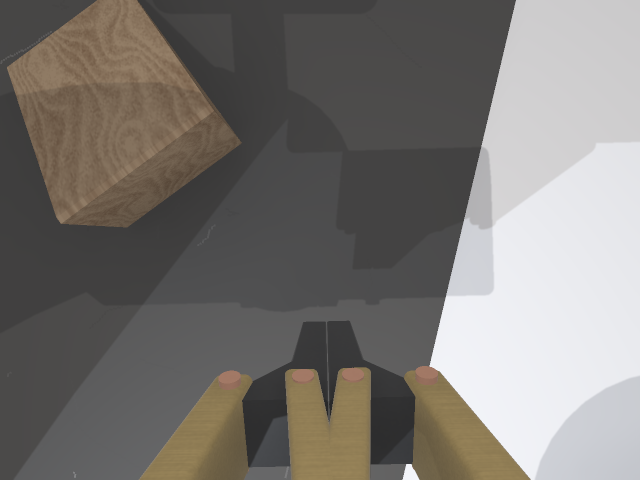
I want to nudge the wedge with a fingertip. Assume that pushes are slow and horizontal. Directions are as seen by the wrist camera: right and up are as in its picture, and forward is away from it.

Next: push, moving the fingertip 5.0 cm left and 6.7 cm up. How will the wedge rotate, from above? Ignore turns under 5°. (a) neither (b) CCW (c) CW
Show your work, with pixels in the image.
The push goes from (327, 348) to (146, 102).
In the image, it goes mostly up.
The center of mass is at (126, 118). Projected to the push's height, it's at (94, 99).
The push's line passes right of the center of mass.
Pushing up, right of the center of mass, turns it counterclockwise.
Answer: b
